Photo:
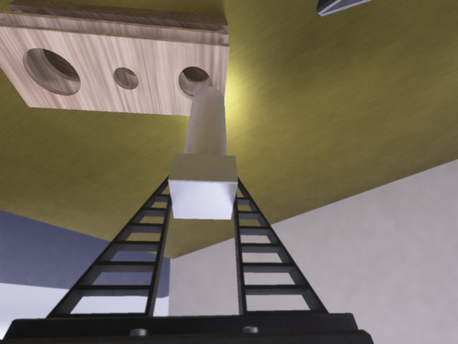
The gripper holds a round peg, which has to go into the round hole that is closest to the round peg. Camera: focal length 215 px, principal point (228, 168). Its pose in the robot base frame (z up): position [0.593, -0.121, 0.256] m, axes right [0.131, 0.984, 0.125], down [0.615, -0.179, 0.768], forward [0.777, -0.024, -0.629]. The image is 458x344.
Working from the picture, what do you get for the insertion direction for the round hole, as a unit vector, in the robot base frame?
[0.02, 0.08, -1.00]
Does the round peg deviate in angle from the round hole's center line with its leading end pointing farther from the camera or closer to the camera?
Farther
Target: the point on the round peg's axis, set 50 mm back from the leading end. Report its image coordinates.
(206, 135)
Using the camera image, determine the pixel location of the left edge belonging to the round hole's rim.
(177, 81)
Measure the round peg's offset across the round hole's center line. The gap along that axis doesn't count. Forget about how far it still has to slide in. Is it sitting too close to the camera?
No
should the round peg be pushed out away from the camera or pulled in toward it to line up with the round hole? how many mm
pulled in toward the camera, 6 mm
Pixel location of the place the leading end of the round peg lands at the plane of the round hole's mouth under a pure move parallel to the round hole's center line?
(209, 91)
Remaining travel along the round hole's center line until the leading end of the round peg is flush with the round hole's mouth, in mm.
15 mm
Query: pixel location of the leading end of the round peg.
(208, 100)
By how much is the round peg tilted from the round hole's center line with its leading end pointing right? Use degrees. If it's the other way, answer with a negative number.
+1
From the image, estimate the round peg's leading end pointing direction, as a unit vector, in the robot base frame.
[0.11, 0.07, -0.99]
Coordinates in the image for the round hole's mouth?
(194, 83)
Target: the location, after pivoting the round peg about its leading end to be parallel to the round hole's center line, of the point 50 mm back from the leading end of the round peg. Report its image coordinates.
(207, 139)
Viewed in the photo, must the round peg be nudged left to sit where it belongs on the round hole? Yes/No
Yes
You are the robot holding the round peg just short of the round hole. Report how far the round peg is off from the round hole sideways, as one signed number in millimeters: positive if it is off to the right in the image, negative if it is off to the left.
+14 mm
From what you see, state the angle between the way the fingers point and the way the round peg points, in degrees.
0°
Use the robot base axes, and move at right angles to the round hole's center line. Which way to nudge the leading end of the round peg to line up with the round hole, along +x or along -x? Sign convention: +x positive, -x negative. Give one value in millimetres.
-9
